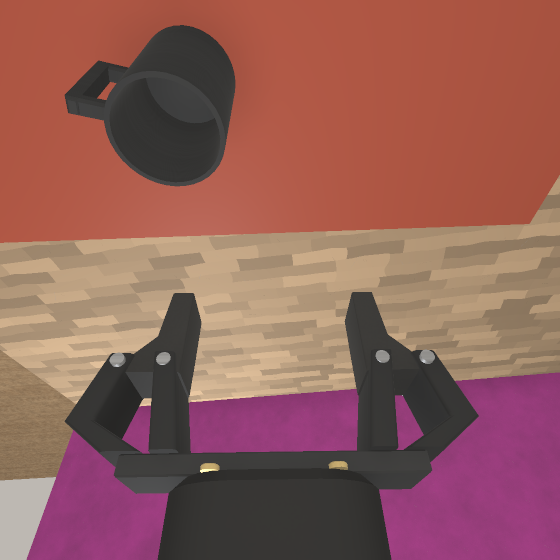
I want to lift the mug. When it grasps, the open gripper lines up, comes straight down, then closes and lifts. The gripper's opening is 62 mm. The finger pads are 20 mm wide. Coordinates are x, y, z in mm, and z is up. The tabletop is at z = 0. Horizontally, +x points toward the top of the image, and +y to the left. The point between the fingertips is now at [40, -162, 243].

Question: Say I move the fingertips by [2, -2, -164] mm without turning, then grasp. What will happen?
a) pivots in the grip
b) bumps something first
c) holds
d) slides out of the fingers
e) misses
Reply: b

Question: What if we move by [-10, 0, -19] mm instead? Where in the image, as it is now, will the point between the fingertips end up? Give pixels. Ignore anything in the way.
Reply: [273, 289]

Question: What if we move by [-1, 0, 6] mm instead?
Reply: [273, 322]
